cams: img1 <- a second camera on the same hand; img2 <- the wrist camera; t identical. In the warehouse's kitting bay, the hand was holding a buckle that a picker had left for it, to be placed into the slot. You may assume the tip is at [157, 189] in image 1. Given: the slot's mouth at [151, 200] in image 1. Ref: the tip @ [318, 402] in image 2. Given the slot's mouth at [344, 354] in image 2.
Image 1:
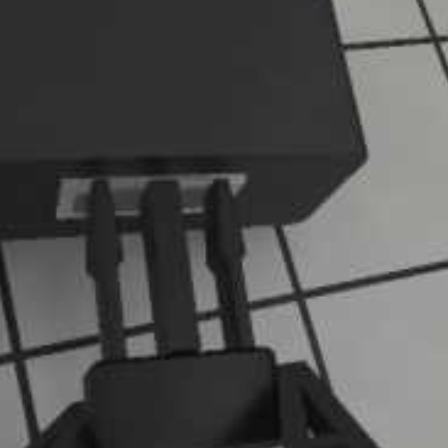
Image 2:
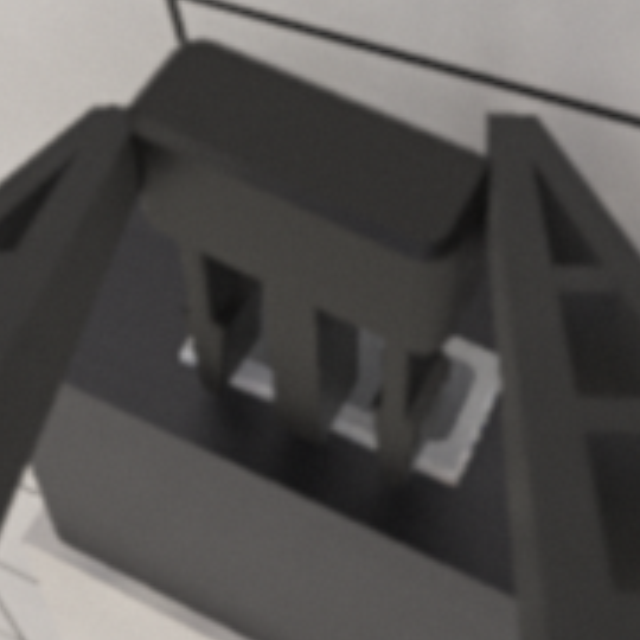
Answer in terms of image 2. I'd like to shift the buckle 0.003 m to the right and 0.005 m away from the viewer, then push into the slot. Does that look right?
Yes. It's already straight, so go ahead.
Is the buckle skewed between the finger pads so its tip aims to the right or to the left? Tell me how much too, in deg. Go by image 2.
1° left
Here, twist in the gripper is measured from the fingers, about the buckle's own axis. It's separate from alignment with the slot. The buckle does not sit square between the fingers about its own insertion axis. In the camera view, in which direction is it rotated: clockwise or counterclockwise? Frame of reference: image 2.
Clockwise
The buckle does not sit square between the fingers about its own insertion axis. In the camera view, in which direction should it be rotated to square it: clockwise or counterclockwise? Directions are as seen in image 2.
Counterclockwise
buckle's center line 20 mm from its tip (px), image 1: [173, 308]
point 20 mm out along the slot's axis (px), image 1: [167, 315]
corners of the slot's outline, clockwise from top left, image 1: [76, 193], [231, 187], [216, 207], [70, 214]
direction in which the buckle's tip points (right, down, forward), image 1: [-0.15, -0.94, 0.30]
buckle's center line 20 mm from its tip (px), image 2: [313, 293]
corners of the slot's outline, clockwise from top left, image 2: [253, 270], [481, 368], [445, 448], [209, 341]
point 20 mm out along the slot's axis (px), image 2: [339, 241]
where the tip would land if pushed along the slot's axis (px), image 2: [318, 404]
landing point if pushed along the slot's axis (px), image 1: [157, 187]
